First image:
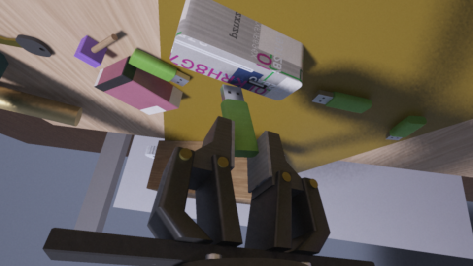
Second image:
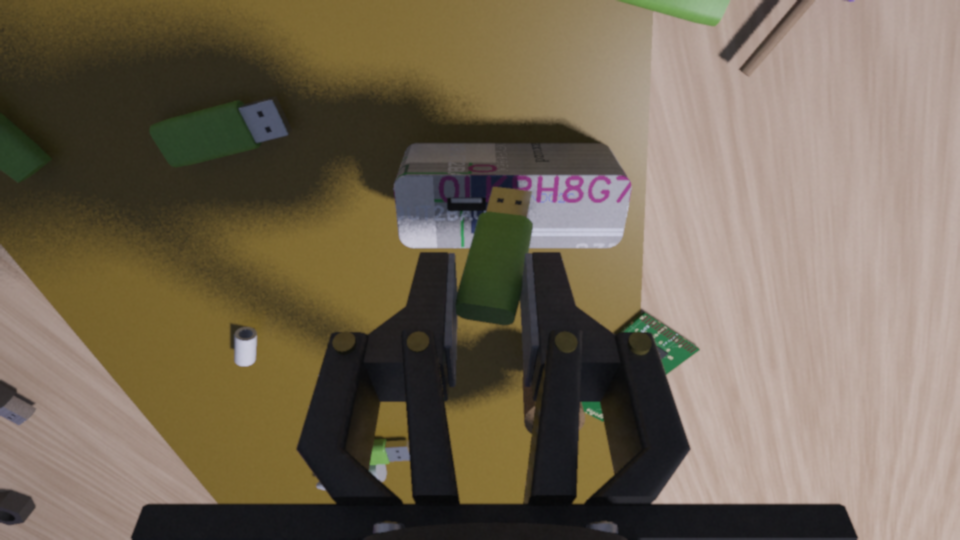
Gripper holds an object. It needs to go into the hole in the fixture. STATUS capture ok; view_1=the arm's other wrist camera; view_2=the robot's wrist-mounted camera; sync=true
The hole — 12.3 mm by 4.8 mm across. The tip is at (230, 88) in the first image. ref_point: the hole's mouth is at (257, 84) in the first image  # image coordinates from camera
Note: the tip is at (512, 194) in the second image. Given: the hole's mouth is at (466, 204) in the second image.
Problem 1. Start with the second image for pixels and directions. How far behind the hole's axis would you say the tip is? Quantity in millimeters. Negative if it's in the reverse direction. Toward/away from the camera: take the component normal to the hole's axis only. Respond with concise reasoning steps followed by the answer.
The second image: tip at (512, 194), hole at (466, 204)
The first image: tip at (230, 88), hole at (257, 84)
Let g be the gap along the axis, d the offset away from the second image's camera, and s the offset to the right in the second image
s ≈ 14.2 mm
In the second image it looks -3.8 mm out along the axis: 0.45 g + 0.89 d - 0.09 s = -3.8
In the first image it looks 3.9 mm out along the axis: 0.84 g - 0.49 d - 0.21 s = 3.9
Solving: g = 5.1 mm, d = -5.4 mm
Answer: -5.4
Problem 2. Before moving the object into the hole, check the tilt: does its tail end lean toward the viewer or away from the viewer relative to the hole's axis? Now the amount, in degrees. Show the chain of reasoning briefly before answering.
If it were straight, the object would be seen about 26° from end-on
It's seen about 43° from end-on
Its tail end leans 43 - 26 = 17° away from the viewer, so its tip points toward the viewer
Answer: Away, 17 degrees
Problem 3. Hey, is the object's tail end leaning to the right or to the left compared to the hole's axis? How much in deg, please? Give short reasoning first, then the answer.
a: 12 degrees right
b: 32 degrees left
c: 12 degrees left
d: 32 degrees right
Tip at (512, 194)
30 mm back along its center line: (494, 271)
If it were straight, that would be at (518, 246)
The difference has a component of 24.5 px to the left
At about 3.91 px/mm, that's 24.5 / 3.91 = 6.3 mm
Its tail end leans asin(6.3 / 30) = 12° that way, so its tip points to the right
Answer: c
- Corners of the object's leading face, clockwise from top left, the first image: (222, 83), (241, 87), (238, 92), (219, 89)
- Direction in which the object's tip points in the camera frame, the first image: [-0.17, -0.84, 0.51]
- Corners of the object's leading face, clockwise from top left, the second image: (492, 186), (532, 190), (531, 201), (492, 197)
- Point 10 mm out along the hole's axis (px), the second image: (465, 219)
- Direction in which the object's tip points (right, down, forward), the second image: [0.20, -0.77, 0.61]
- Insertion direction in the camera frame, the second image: [0.00, -0.57, 0.82]
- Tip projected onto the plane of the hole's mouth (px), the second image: (511, 187)
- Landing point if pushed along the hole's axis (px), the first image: (231, 81)
